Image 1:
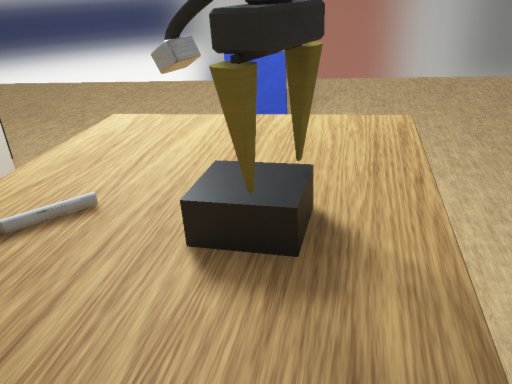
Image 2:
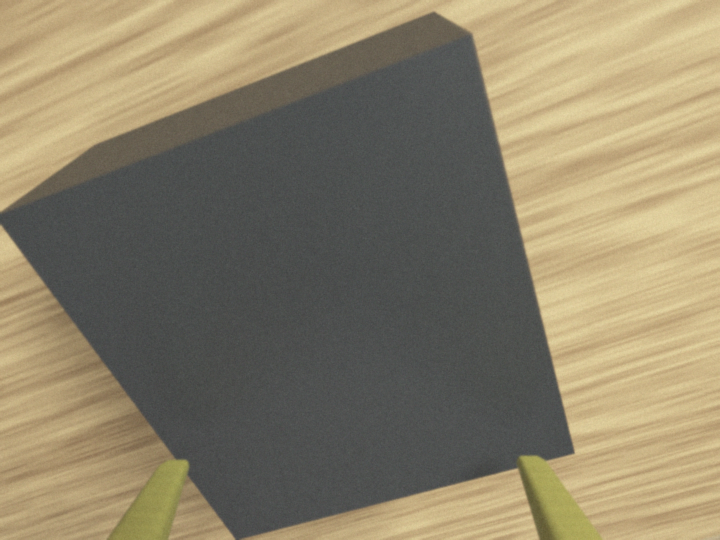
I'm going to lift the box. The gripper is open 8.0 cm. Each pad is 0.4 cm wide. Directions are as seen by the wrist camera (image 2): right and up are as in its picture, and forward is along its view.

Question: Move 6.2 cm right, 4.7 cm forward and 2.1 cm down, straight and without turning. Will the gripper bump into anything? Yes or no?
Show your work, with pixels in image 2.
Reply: Path of the gripper's tip: [353, 462] to [543, 477]
Height above the table: 6.0 cm to 3.0 cm
After 2.5 cm, a finger hits the box at [275, 466].
Answer: Yes
